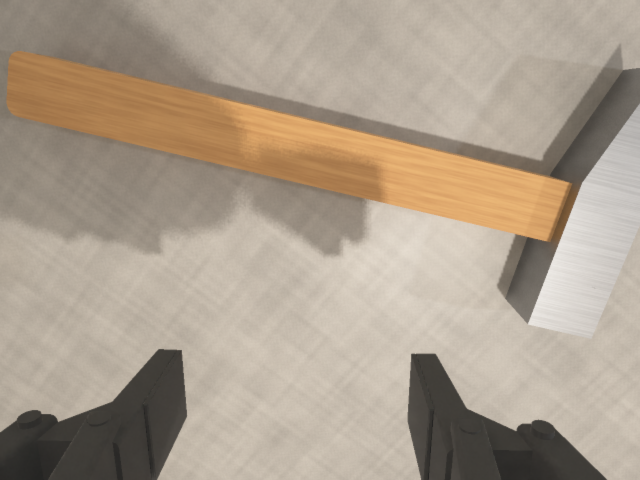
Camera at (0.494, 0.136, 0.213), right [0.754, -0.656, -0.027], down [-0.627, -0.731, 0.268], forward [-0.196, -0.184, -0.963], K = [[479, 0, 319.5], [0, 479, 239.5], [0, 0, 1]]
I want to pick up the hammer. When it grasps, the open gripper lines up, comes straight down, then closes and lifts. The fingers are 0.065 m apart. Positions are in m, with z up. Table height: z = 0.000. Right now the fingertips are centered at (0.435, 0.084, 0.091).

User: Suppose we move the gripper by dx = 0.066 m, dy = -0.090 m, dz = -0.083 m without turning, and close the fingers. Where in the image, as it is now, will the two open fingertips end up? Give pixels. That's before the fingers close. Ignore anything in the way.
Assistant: (473, 333) and (615, 336)

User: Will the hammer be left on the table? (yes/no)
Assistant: yes
